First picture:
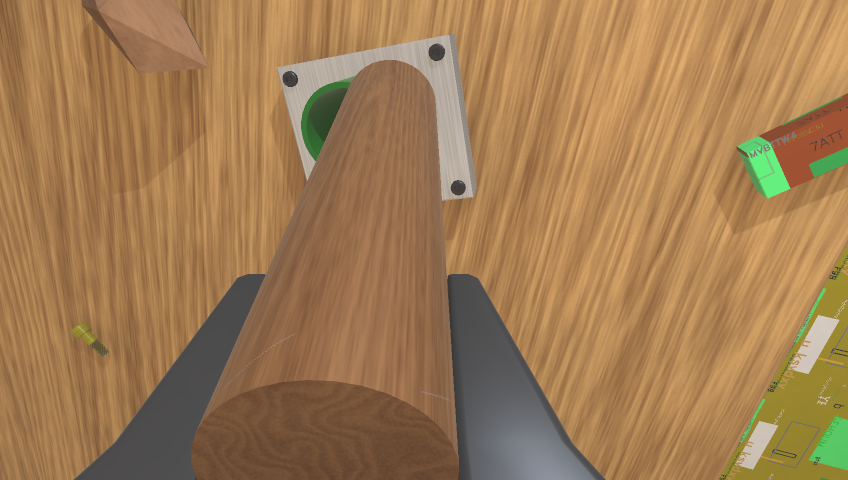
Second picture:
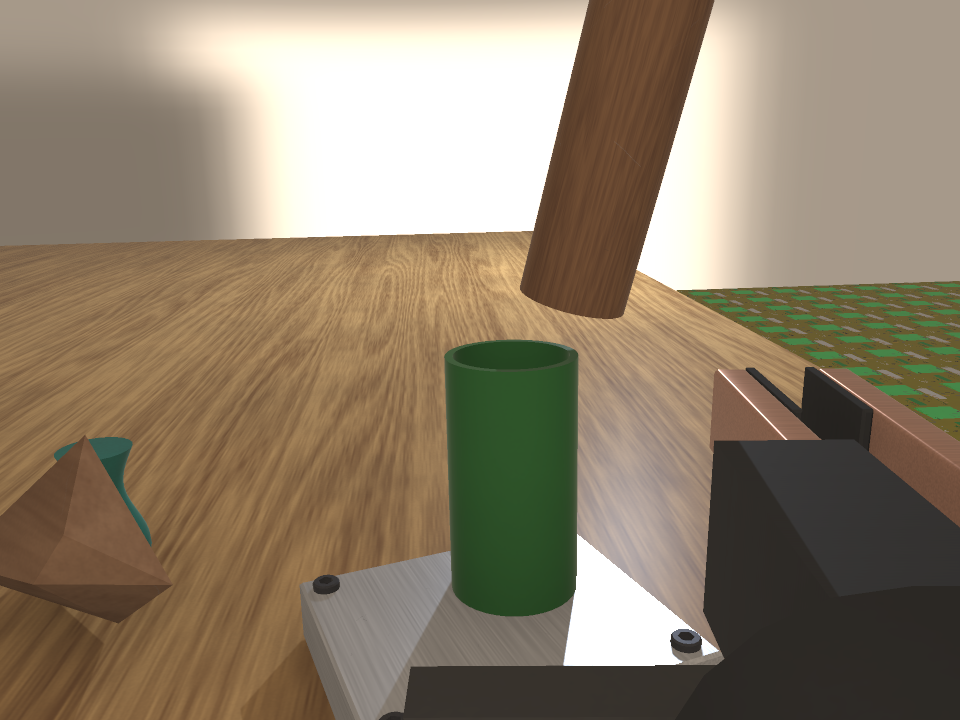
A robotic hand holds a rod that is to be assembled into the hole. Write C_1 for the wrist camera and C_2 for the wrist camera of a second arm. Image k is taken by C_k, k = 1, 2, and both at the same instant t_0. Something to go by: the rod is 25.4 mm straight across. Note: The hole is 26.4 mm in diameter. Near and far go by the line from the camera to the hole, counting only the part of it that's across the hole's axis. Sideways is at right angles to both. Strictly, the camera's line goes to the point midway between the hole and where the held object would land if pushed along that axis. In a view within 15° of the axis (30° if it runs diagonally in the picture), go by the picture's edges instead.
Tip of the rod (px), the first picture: (391, 106)
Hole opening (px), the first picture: (345, 131)
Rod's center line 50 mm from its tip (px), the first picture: (377, 182)
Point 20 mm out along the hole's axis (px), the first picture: (321, 145)
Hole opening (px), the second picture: (511, 354)
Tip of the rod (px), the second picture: (571, 299)
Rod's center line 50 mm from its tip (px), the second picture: (629, 83)
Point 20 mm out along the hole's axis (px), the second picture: (510, 265)
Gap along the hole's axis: 9.8 mm
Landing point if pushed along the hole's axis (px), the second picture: (571, 339)
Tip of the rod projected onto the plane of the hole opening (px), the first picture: (399, 101)
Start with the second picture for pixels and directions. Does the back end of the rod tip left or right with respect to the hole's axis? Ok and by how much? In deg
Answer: Right, 14°
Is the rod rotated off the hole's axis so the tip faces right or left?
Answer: Left
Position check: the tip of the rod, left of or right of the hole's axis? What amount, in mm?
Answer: Right, 14.0 mm
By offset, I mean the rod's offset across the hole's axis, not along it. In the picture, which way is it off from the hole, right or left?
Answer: right
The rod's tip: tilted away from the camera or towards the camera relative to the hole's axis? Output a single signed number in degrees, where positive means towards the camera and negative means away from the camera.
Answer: -5
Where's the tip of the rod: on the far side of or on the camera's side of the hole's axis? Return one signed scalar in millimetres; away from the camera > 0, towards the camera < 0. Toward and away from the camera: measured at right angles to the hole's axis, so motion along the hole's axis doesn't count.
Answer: 14.6
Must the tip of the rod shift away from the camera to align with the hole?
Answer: No
